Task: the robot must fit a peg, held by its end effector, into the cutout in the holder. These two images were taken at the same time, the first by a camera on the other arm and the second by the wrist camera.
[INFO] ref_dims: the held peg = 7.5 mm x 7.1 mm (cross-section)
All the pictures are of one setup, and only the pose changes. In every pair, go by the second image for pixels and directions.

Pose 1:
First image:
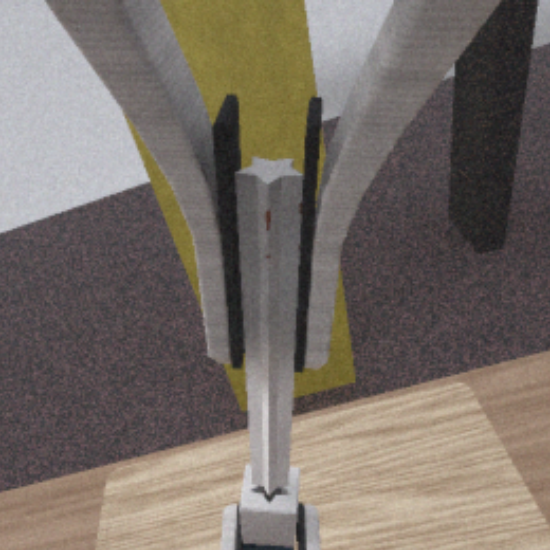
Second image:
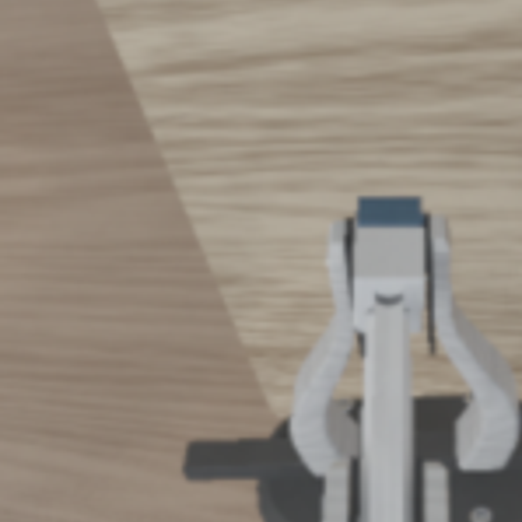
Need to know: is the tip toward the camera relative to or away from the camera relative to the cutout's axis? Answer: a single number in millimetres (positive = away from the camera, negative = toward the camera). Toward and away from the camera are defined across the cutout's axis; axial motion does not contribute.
0

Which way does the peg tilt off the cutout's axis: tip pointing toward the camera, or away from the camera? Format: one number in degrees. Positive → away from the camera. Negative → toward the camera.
0

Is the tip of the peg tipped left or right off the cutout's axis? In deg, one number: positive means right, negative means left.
0

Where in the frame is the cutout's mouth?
(388, 308)

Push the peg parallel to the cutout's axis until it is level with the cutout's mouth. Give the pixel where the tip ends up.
(388, 307)

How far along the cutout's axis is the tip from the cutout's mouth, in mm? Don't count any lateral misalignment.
2 mm

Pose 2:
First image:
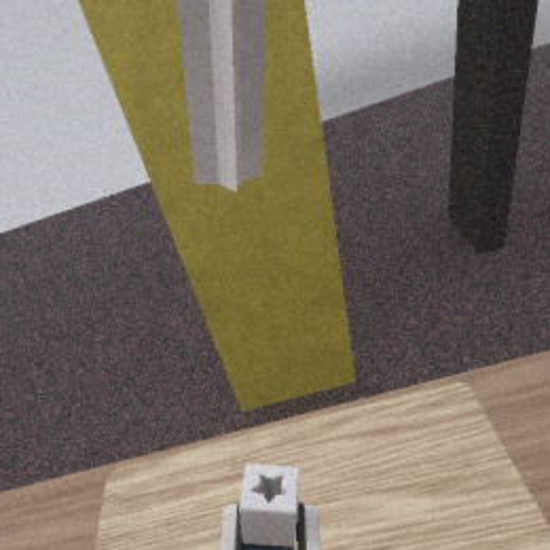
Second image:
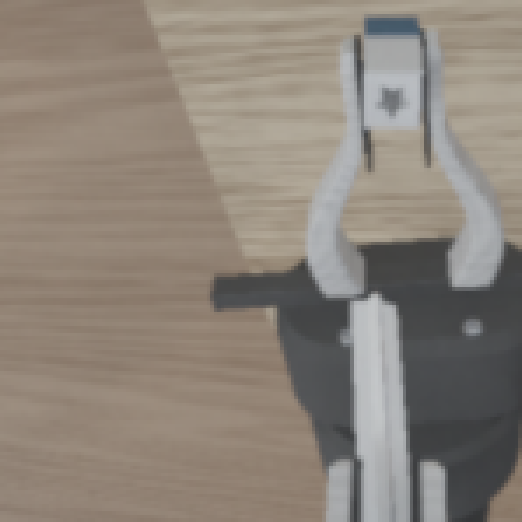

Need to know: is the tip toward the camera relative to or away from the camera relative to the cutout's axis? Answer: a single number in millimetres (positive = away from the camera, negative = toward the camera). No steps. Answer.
+2

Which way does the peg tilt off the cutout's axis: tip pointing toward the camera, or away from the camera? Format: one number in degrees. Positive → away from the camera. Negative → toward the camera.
-2

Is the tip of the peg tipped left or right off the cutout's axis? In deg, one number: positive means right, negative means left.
-2

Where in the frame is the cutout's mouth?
(393, 101)

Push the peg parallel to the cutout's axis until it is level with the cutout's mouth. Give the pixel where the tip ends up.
(370, 109)

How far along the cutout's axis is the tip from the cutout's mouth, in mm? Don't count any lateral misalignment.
57 mm

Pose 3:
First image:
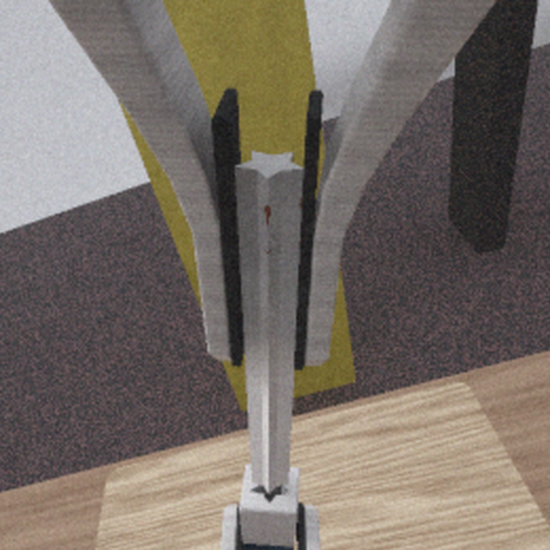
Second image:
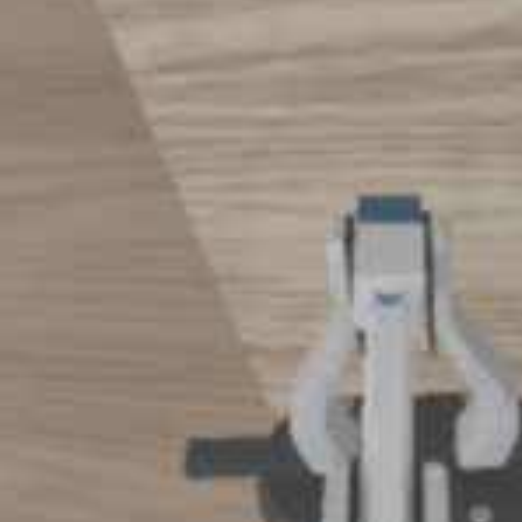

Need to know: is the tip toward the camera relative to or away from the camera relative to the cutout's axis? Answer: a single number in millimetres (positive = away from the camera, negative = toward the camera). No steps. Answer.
0

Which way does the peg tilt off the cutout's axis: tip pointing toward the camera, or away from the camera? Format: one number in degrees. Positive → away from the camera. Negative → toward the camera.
0

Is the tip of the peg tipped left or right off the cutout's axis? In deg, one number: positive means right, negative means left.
0

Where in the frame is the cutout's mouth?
(388, 305)

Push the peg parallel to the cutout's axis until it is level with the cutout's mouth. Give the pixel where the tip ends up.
(388, 305)

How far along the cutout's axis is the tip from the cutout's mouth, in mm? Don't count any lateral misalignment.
3 mm
